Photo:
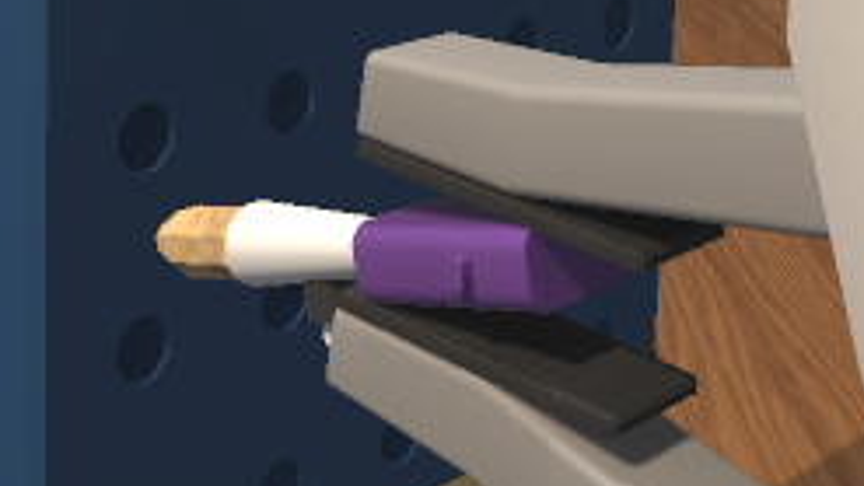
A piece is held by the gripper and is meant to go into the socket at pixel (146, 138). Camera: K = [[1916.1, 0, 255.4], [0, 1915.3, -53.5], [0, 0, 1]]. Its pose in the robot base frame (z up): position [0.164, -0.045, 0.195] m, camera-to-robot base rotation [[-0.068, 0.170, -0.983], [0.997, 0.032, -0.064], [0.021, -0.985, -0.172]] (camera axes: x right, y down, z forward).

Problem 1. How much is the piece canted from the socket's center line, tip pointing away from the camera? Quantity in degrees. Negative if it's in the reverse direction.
5
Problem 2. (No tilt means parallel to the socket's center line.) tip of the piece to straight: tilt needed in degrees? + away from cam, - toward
-5°
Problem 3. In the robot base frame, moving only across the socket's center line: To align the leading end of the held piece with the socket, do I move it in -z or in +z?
+z
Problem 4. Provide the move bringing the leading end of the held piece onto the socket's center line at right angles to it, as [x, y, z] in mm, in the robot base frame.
[-1.1, 0.9, 10.5]
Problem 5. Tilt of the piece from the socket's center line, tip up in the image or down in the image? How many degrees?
12° down
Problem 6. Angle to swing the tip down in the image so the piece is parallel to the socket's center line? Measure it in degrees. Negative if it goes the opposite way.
-12
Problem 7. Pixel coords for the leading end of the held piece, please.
(169, 240)
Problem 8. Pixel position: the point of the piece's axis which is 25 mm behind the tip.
(332, 245)
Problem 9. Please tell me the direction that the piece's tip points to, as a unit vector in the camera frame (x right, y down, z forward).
[-0.71, 0.08, 0.70]
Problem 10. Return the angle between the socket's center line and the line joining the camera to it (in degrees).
45
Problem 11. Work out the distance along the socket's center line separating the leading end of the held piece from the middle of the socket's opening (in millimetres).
5.5
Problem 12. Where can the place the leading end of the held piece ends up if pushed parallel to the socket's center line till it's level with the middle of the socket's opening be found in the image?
(136, 228)
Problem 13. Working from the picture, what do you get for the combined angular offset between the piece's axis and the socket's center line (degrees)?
13
